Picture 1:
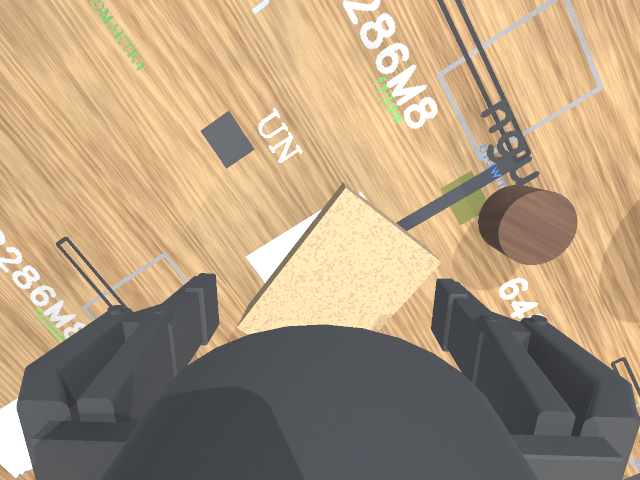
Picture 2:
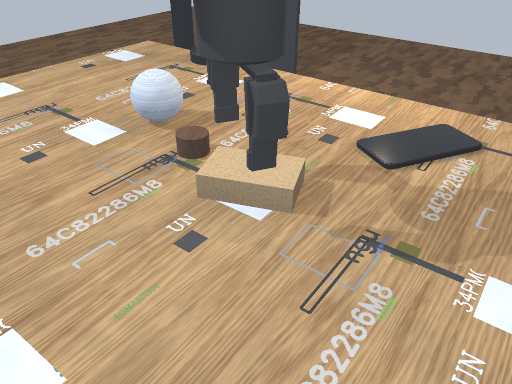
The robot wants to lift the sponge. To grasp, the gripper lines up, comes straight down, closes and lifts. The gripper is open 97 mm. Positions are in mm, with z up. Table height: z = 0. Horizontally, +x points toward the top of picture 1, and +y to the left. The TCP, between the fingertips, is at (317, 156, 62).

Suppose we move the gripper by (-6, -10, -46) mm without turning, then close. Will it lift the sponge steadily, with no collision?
No

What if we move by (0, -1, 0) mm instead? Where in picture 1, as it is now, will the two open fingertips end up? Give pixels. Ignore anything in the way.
(220, 299) and (435, 304)

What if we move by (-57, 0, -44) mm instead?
(247, 352) and (404, 356)

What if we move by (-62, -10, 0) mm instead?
(246, 412) and (441, 418)

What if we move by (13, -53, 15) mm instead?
(335, 287) and (583, 293)
